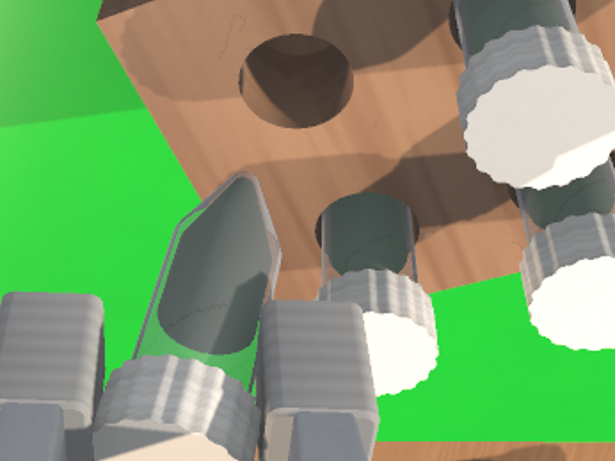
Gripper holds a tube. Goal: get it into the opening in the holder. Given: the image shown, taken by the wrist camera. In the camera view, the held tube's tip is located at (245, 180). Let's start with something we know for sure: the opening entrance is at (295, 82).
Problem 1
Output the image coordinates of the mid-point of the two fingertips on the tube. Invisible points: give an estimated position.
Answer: (181, 337)
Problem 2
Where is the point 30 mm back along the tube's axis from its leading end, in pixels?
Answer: (186, 391)
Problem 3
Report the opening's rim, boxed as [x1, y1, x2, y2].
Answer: [238, 33, 353, 128]
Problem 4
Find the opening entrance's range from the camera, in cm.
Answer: 12.8 cm
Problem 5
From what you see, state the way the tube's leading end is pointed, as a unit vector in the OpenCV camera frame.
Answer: [0.22, -0.66, 0.72]
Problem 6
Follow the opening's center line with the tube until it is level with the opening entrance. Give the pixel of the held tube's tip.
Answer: (250, 119)
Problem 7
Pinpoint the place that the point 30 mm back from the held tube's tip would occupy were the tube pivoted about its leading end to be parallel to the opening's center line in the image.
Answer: (227, 385)
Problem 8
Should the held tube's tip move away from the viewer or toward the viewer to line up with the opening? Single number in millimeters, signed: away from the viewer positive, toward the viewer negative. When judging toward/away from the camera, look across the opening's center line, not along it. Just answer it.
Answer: -6
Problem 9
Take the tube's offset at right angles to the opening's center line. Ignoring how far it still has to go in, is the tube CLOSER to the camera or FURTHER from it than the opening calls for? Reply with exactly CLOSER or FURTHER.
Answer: FURTHER
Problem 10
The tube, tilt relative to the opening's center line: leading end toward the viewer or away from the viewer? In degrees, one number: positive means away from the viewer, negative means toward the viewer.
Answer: -3
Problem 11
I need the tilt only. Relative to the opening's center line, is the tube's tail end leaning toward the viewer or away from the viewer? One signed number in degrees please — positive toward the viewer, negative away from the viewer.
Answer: -3
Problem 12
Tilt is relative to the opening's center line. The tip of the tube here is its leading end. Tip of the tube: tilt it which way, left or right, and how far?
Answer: 8° to the left
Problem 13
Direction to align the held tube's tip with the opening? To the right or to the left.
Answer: Right
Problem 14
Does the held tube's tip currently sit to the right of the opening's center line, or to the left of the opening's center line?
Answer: Left
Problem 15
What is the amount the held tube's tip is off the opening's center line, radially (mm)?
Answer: 8 mm
